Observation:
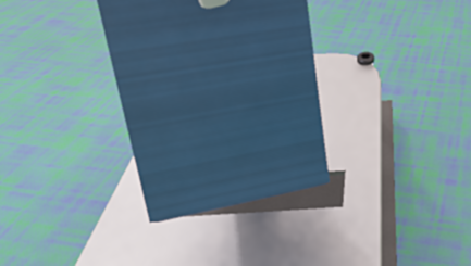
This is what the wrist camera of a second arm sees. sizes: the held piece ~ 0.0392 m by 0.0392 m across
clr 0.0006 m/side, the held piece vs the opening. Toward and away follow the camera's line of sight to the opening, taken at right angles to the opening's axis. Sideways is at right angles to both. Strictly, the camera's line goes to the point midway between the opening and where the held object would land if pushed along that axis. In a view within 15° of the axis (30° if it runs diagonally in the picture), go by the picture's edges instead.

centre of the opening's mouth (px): [277, 153]
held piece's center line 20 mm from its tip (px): [233, 92]
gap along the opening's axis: 9.6 mm
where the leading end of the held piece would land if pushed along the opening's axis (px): [251, 186]
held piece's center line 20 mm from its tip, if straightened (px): [231, 103]
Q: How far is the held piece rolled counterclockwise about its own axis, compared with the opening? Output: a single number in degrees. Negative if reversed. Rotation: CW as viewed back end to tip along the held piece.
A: +13.6
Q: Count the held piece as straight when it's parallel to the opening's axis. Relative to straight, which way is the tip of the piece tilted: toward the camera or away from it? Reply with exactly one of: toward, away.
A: toward
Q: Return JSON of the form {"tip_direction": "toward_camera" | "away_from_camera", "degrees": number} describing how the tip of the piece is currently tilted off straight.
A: {"tip_direction": "toward_camera", "degrees": 14.6}
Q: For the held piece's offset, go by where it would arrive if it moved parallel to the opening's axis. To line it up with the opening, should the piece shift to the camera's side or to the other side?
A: the other side
